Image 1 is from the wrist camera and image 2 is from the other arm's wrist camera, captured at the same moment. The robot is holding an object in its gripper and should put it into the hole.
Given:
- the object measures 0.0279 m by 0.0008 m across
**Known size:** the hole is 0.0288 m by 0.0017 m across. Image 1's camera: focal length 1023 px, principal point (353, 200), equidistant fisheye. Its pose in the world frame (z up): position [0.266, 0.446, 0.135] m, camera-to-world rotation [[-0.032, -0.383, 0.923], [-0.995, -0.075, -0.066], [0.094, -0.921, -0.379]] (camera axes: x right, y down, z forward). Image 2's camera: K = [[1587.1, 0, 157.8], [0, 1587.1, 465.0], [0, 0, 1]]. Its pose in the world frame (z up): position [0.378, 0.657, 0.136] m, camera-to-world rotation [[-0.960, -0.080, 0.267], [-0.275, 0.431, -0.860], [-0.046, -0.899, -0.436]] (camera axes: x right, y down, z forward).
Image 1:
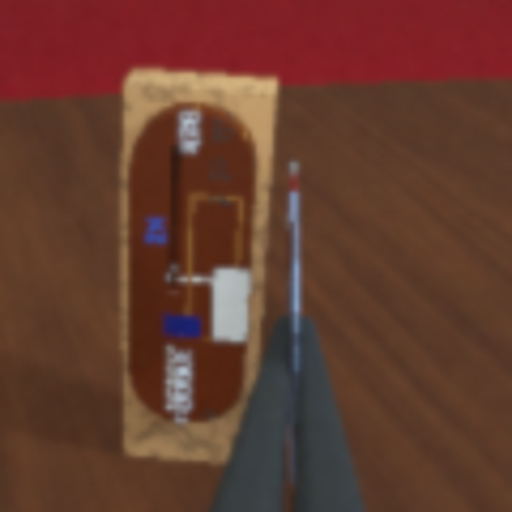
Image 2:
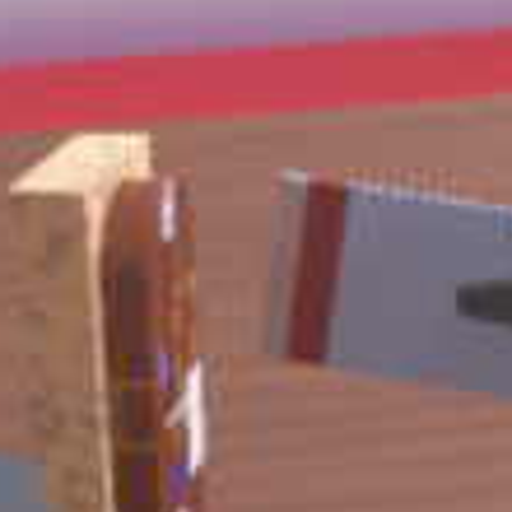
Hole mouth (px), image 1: (174, 221)
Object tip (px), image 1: (290, 233)
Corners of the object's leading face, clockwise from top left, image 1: (291, 163), (295, 163), (290, 296), (285, 296)
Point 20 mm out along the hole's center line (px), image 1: (158, 270)
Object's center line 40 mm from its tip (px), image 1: (293, 386)
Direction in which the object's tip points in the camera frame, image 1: [-0.06, -0.51, 0.86]
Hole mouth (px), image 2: (170, 340)
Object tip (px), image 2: (268, 267)
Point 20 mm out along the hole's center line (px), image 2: (317, 349)
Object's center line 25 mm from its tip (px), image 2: (443, 296)
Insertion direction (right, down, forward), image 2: [-0.96, -0.08, 0.27]
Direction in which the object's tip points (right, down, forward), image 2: [-0.97, -0.18, 0.17]
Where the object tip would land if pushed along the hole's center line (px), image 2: (208, 264)
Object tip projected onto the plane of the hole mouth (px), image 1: (291, 212)
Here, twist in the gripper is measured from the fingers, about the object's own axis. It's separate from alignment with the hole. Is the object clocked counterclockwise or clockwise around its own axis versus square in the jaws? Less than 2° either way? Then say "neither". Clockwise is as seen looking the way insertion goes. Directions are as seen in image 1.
neither
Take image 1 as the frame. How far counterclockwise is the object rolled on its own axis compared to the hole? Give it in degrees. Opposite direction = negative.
+2
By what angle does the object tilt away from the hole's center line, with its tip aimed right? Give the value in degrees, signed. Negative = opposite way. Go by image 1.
-3
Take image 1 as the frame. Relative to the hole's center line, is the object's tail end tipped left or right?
Right
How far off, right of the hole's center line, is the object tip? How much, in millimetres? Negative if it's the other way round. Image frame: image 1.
+21
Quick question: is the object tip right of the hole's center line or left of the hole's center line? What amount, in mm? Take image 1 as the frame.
Right, 21 mm
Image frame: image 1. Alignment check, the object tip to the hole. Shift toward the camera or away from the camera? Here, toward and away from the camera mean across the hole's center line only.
Away
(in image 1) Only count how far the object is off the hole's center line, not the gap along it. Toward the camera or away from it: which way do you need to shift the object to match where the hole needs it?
Away
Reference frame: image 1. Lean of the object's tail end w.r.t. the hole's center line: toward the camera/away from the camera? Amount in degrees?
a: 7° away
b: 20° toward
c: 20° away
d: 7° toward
a
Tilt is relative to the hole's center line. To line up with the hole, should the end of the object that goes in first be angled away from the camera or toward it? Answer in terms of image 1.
away
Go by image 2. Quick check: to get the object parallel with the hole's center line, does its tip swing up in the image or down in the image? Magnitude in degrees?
Down, 6°
